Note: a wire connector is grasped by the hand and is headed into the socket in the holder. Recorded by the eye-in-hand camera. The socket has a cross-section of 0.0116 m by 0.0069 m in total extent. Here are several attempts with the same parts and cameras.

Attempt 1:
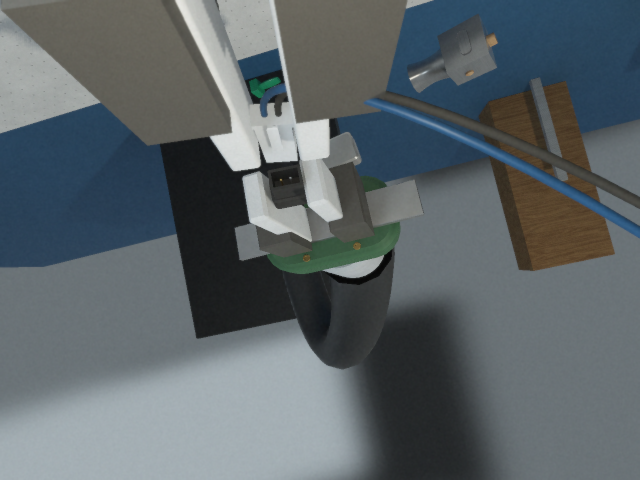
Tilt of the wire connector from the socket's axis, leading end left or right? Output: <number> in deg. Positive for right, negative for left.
-1
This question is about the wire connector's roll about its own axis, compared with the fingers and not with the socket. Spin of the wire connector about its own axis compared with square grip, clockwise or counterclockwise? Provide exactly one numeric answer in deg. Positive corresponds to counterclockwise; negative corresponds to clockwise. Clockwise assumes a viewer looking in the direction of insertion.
-5
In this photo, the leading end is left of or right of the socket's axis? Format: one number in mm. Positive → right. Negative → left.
1.6
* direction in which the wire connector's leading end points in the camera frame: [0.01, 0.20, 0.98]

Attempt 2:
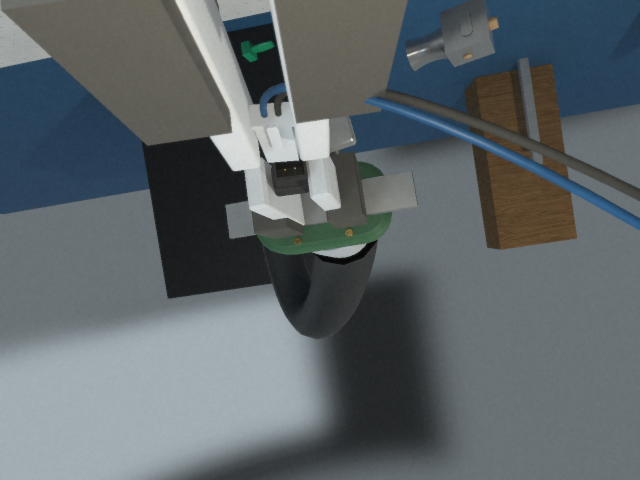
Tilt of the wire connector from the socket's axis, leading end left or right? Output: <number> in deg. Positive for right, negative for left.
4
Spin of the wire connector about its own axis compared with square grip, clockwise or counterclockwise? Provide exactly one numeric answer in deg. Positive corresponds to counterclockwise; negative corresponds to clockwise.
-4
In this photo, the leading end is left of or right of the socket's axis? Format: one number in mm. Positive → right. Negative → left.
-1.9
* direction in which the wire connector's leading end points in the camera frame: [0.02, 0.19, 0.98]
